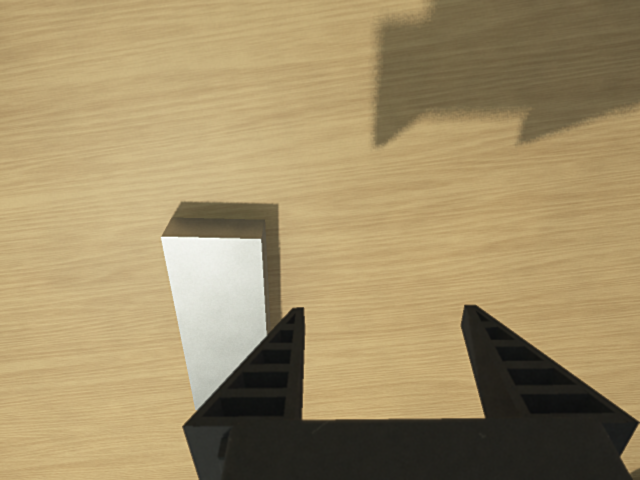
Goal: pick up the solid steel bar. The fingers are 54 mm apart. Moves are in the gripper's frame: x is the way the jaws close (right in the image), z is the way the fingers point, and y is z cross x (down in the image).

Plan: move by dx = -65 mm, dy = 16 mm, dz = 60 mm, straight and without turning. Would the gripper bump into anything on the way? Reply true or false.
true
